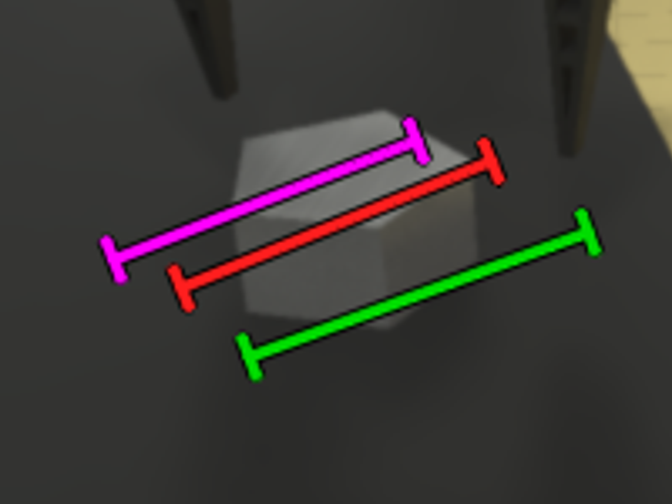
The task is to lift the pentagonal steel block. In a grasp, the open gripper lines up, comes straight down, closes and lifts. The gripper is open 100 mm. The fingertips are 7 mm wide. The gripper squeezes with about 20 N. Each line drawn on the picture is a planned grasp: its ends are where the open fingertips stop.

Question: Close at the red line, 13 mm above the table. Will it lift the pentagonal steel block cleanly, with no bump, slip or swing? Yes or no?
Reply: Yes
